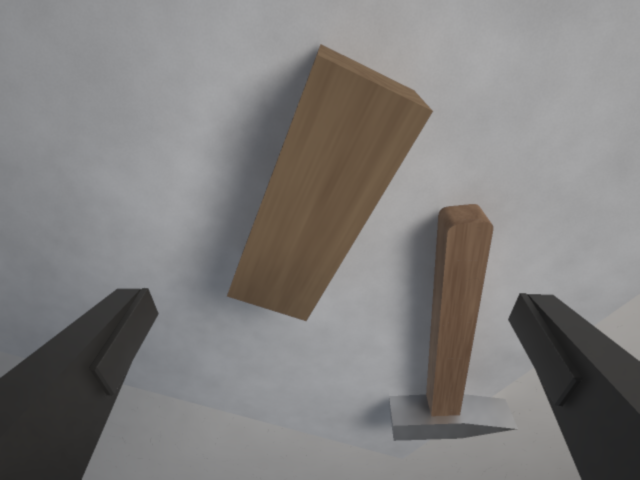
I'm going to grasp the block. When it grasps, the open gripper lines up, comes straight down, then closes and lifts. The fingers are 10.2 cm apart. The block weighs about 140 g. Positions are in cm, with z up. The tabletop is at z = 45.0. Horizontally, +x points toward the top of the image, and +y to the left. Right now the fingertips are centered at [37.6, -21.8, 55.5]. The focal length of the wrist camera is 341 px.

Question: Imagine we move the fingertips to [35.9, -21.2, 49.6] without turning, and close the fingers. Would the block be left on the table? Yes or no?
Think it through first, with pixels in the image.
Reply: Open fingertips: [207, 234] and [430, 236]
Their height above the table: 4.6 cm
Way in: clear.
Between the pads: nothing. They close 0.9 cm short of it.
Answer: Yes
